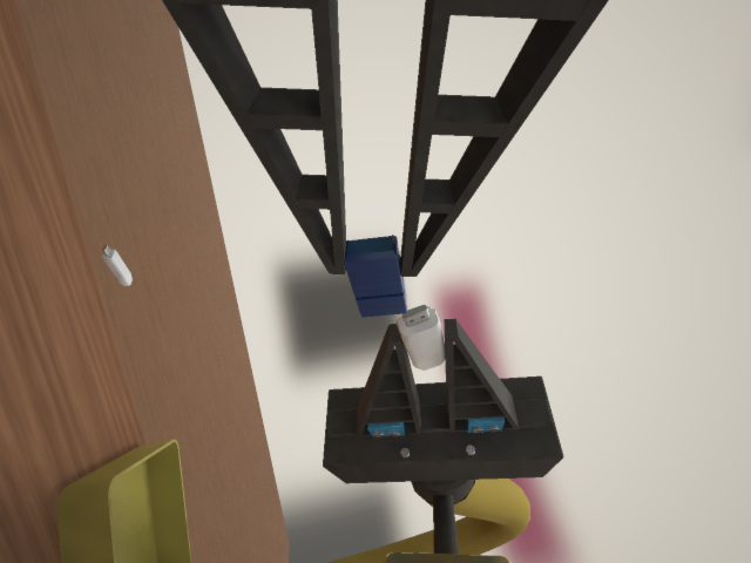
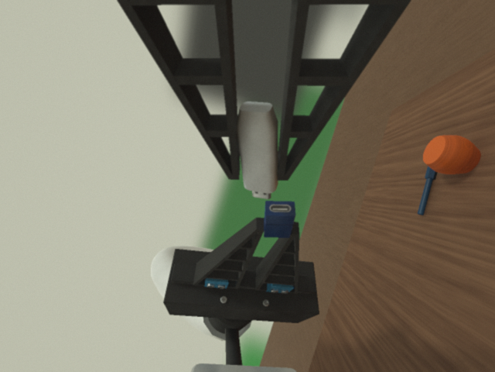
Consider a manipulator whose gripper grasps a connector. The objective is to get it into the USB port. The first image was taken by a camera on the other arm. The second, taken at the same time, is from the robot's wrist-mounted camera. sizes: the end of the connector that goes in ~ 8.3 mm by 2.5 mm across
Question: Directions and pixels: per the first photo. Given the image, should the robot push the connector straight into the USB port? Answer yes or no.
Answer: No. Tilt the connector's tail end 5° left and 8° towards the camera, pivoting on its tip. Twist it 14° counterclockwise, as seen from its tail end. Move the connector 8.7 mm left and 0.7 mm towards the camera. Then push it straight in.
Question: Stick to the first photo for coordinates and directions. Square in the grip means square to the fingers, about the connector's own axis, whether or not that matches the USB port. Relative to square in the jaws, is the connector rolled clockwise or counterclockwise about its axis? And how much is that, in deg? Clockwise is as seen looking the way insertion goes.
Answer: 14° clockwise
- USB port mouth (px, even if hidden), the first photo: [383, 305]
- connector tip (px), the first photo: [414, 310]
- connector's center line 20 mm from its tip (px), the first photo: [422, 337]
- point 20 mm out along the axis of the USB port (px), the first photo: [392, 341]
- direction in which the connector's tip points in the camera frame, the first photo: [-0.22, -0.53, -0.82]
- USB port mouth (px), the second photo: [280, 208]
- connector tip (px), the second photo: [261, 196]
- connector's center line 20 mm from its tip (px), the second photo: [259, 160]
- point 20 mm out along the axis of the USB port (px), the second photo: [284, 181]
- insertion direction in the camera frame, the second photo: [0.01, 0.58, 0.81]
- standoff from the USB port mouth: 6.5 mm
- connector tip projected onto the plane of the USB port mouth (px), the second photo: [261, 204]
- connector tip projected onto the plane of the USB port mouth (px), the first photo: [412, 297]
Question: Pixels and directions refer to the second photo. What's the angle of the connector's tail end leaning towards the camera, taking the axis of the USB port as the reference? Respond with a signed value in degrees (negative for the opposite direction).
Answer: -8
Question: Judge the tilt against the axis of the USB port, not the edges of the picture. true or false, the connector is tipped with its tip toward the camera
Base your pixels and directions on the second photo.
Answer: true
